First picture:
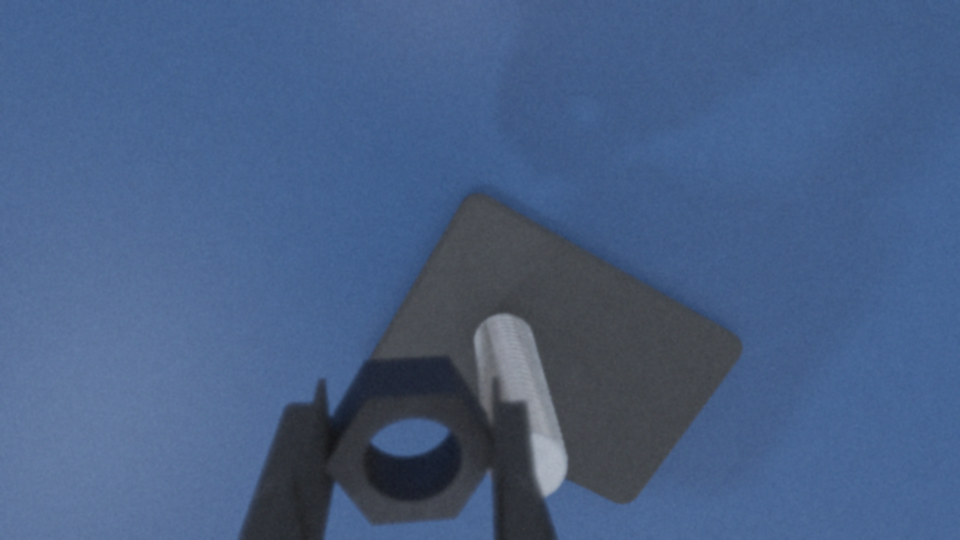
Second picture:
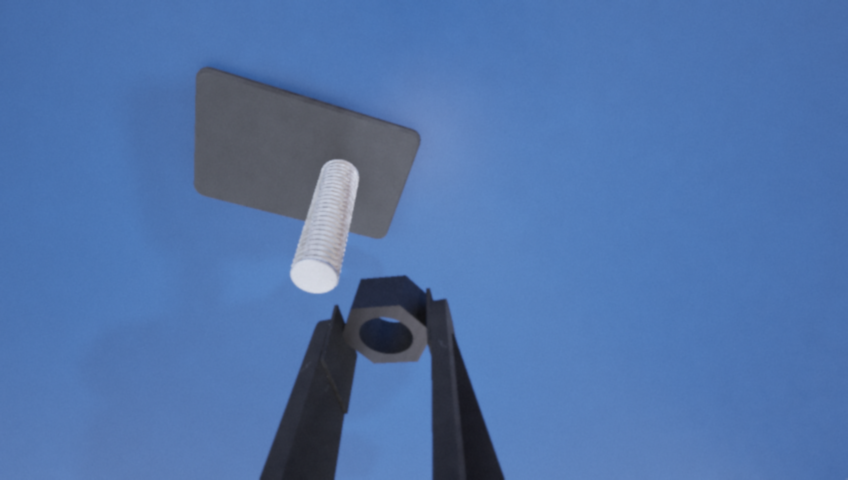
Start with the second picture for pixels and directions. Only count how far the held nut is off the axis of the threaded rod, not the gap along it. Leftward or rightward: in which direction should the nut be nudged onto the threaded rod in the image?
Leftward

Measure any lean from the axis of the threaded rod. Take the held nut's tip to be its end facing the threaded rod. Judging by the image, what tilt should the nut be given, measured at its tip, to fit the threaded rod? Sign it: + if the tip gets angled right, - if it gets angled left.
-6°

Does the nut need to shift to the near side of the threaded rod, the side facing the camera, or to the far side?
near
